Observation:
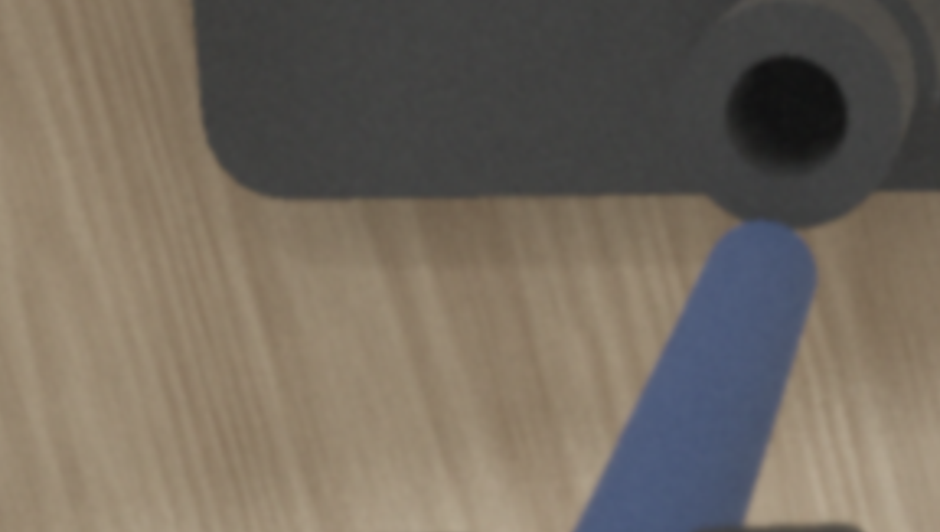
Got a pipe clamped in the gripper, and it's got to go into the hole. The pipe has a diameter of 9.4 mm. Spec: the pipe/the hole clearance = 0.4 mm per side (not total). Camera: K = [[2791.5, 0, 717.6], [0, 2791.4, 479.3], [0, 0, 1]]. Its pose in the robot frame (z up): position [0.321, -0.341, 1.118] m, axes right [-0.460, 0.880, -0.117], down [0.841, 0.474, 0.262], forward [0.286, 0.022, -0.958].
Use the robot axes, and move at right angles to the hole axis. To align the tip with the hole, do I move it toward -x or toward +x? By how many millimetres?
-x, 12.5 mm
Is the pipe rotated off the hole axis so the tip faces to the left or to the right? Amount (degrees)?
left, 1°
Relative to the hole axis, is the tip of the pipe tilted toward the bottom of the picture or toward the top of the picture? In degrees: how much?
up, 1°
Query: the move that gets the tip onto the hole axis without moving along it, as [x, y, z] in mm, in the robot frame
[-12.5, -4.4, 0.0]
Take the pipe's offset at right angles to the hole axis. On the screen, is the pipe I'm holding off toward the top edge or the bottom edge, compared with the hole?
bottom
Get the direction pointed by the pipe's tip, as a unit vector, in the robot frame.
[-0.01, -0.03, -1.00]
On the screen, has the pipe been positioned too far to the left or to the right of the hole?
It has been positioned too far to the left.
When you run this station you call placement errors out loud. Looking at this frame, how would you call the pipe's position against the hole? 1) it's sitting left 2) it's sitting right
1
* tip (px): (761, 276)
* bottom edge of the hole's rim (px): (786, 178)
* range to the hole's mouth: 23.2 cm
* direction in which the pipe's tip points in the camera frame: [0.10, -0.29, 0.95]
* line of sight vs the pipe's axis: 13°
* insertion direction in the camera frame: [0.12, -0.26, 0.96]
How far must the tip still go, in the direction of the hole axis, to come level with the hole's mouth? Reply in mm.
Hard to tell when looking along the axis: roughly 0 to 11 mm. A look from the side would help.
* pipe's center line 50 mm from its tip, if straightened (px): (683, 421)
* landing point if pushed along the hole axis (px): (762, 273)
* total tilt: 2°
